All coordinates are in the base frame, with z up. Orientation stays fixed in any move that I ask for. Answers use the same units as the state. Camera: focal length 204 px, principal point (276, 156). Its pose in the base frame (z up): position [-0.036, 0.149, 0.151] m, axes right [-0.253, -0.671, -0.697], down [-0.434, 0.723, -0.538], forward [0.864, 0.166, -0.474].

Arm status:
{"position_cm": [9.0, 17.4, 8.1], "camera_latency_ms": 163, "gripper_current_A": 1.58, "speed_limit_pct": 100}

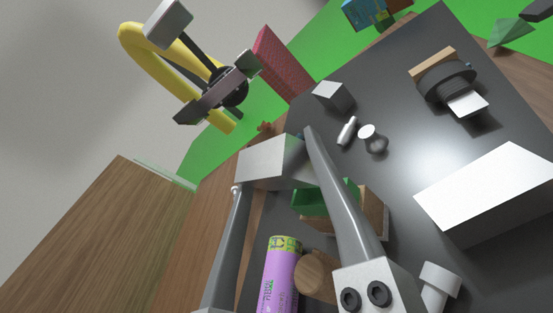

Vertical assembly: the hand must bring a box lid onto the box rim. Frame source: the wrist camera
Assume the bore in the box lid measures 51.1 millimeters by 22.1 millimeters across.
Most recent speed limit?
100%

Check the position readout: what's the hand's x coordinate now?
9.0 cm
